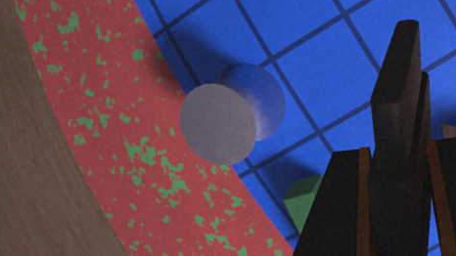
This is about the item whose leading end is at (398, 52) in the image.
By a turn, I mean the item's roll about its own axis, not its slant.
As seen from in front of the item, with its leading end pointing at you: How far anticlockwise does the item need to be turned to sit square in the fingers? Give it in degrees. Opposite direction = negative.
8
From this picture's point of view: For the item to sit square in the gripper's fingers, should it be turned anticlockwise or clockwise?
anticlockwise
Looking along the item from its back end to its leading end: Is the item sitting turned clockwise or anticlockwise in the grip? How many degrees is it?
8° anticlockwise
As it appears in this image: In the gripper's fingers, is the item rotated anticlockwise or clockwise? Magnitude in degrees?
8° clockwise
